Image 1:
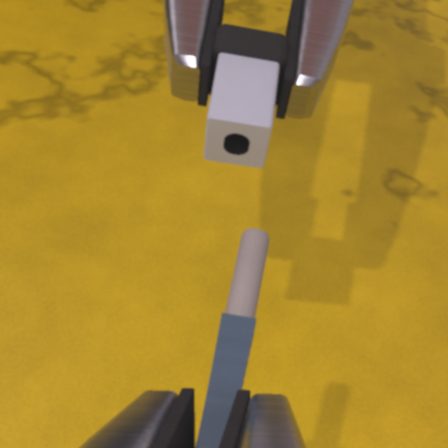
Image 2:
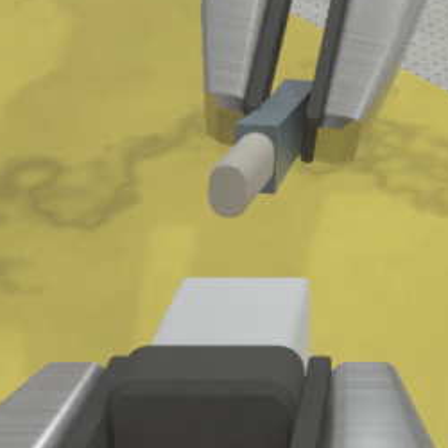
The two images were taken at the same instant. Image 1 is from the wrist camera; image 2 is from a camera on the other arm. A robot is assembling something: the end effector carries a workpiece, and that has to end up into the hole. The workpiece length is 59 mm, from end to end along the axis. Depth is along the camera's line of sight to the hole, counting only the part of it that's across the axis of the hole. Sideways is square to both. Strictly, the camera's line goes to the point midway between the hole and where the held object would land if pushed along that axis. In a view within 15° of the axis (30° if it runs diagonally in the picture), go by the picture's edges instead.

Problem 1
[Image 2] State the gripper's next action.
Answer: Swing the workpiece's tail end 5° left and 2° toward the camera, pivoting on its tip. Turn it 3° clockwise, as seen from its tail end. Move the workpiece 9.4 mm right and 5.7 mm away from the camera. Then push it straight in.

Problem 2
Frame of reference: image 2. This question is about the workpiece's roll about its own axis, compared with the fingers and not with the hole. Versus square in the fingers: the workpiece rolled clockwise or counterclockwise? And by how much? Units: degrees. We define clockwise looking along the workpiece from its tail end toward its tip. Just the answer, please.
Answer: 8° clockwise
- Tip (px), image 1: (256, 236)
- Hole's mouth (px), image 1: (236, 144)
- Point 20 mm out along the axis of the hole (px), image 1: (225, 218)
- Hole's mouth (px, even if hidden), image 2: (247, 346)
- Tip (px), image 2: (227, 191)
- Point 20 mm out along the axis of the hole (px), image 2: (269, 277)
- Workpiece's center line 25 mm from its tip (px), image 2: (263, 149)
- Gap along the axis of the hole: 28.5 mm
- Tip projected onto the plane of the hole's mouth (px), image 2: (186, 273)
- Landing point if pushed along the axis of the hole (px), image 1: (269, 125)

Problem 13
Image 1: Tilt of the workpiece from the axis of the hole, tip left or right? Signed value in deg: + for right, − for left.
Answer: +4

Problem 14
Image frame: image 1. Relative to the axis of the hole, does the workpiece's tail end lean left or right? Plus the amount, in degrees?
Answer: 4° left
